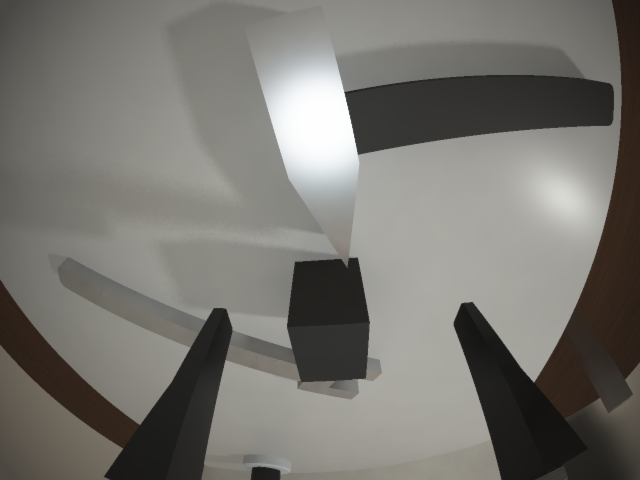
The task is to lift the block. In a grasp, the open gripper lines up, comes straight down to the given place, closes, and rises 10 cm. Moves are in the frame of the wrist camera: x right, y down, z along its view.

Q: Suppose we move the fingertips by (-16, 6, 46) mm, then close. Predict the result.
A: It's held firmly, and lifts cleanly.
